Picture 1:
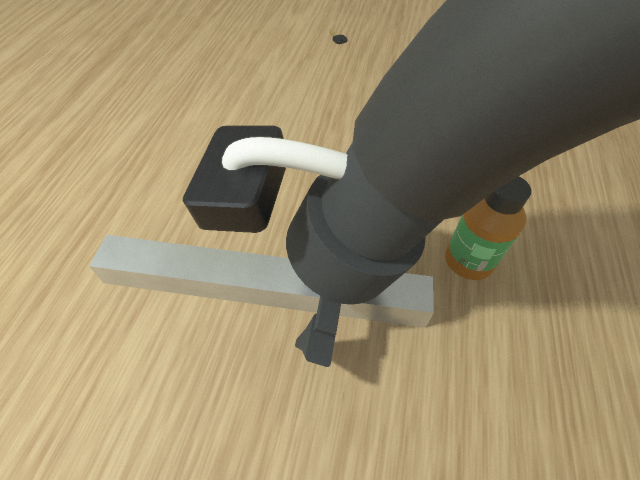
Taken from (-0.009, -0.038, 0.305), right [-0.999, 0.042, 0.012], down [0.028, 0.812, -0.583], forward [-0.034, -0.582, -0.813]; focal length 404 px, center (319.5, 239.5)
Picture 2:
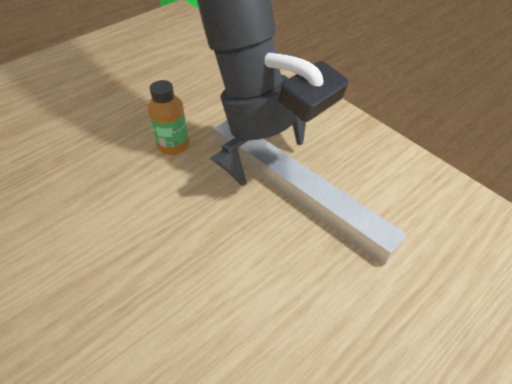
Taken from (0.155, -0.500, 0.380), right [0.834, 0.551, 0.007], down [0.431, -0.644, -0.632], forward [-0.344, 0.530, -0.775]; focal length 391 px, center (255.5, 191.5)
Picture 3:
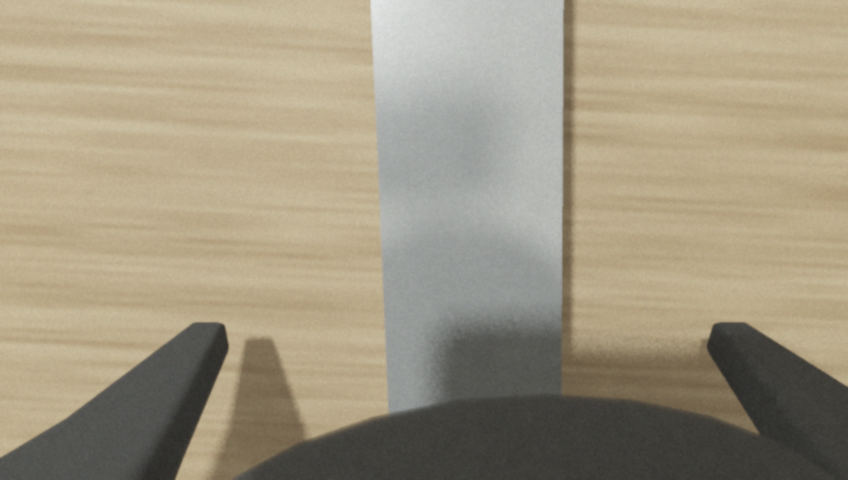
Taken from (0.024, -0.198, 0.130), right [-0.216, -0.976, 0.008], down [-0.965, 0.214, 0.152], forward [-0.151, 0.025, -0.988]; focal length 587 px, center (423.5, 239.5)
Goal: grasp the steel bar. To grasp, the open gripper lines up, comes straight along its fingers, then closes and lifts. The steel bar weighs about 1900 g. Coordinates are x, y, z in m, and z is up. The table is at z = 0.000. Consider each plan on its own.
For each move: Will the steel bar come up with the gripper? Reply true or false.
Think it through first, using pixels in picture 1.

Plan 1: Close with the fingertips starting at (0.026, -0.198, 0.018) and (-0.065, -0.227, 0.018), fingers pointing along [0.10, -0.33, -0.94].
Open fingertips: (263, 288) and (371, 254)
Their height above the table: 0.018 m
Way in: a finger hits the steel bar at (263, 290).
Answer: false

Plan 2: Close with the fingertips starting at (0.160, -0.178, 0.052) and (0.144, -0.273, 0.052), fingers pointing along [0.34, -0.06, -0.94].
Open fingertips: (64, 295) and (121, 193)
Their height above the table: 0.052 m
Way in: clear.
Between the pads: nothing. They close 0.025 m short of it.
Answer: false
